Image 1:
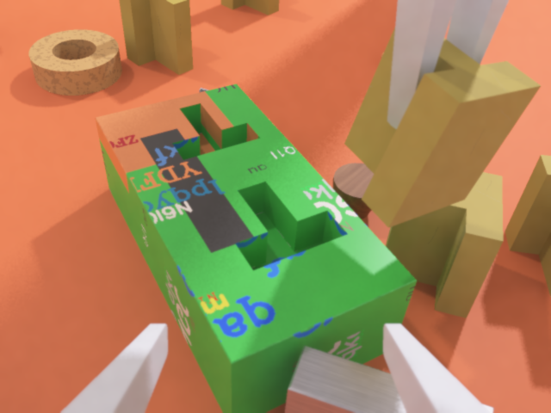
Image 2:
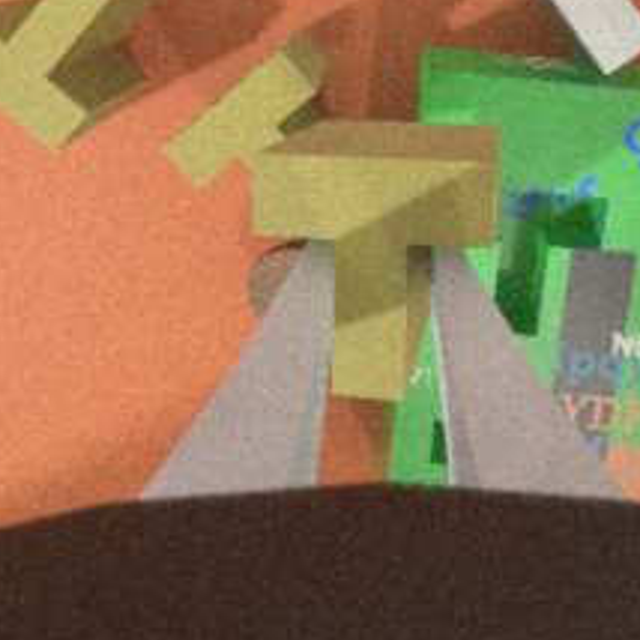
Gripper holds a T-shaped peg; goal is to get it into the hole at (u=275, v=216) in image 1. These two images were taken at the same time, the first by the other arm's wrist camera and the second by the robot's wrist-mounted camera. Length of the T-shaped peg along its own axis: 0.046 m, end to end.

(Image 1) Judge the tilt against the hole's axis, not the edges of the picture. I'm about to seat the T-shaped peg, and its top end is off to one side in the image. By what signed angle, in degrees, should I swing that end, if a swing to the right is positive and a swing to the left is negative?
-12°
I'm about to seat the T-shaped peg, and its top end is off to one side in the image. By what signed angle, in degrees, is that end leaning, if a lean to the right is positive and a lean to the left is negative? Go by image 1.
12°
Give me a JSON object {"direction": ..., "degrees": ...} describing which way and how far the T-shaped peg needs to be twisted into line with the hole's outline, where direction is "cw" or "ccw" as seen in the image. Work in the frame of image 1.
{"direction": "cw", "degrees": 5}
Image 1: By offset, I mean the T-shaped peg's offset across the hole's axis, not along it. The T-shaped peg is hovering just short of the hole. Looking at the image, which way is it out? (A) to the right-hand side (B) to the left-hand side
A
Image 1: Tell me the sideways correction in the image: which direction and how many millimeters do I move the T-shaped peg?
Left, 38 mm
